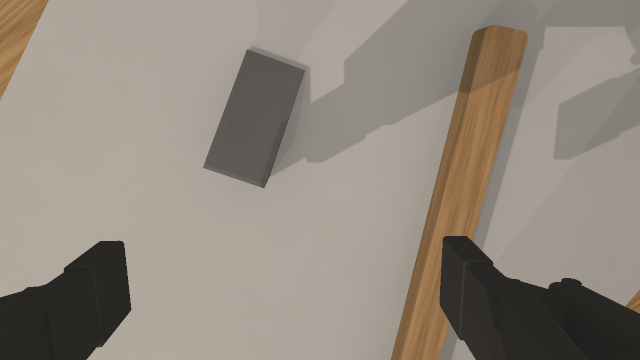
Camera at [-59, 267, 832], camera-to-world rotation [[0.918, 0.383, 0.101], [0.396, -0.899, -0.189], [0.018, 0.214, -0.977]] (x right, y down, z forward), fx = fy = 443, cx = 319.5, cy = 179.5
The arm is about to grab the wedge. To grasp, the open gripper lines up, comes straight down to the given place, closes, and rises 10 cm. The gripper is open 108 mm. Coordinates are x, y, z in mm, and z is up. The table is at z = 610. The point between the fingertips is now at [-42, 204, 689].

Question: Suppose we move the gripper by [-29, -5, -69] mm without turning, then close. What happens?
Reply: It slips out as the fingers close.

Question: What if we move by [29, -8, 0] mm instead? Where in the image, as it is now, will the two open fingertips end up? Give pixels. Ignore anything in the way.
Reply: [200, 325] and [503, 320]
